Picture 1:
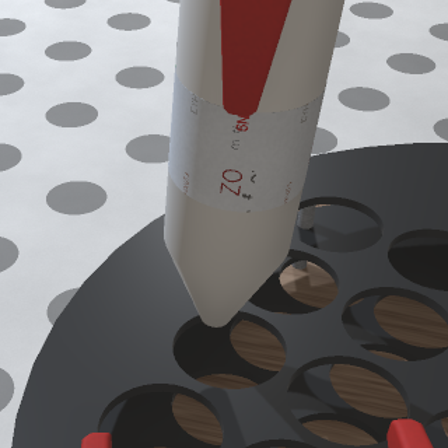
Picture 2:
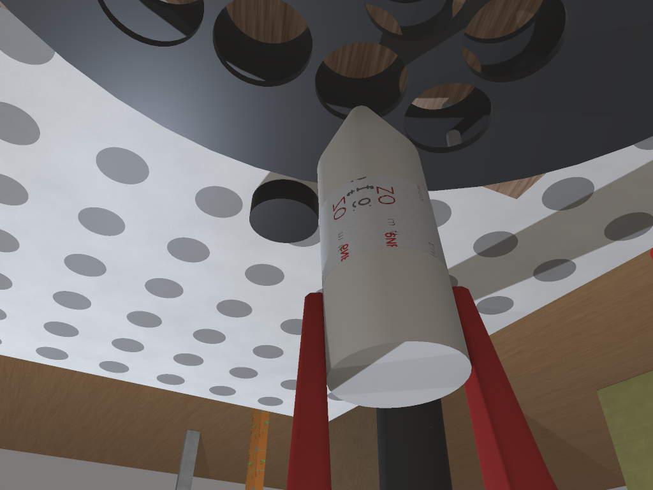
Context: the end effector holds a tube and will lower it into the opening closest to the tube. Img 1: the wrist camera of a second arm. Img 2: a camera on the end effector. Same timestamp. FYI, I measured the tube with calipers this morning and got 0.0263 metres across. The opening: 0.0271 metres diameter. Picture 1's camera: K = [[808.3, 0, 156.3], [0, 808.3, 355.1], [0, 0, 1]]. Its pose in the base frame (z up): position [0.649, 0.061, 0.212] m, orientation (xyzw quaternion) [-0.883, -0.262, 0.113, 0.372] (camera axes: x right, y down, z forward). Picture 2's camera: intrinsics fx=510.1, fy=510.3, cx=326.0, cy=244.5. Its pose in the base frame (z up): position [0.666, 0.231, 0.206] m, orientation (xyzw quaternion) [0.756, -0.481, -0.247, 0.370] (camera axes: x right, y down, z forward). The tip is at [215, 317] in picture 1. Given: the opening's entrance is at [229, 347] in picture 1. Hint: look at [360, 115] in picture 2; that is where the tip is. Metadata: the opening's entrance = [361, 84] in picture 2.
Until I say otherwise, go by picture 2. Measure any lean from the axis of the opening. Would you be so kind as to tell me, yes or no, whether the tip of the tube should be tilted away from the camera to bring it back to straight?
No

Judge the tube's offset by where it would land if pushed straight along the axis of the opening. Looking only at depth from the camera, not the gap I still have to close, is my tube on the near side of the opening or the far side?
It's on the far side.

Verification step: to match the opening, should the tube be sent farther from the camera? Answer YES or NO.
NO

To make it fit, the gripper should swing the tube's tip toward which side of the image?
Right
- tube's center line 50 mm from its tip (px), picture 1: [242, 126]
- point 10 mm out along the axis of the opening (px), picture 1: [232, 315]
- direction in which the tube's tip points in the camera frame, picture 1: [-0.05, 0.67, 0.74]
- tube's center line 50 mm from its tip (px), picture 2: [379, 248]
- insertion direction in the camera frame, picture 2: [0.02, -0.80, 0.60]
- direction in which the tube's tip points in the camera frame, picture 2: [-0.04, -0.76, 0.65]
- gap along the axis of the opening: 9.0 mm
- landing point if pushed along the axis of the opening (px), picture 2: [360, 96]
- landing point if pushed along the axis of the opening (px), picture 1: [213, 345]

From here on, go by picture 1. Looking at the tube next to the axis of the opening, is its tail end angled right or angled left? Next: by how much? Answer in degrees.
right, 3°
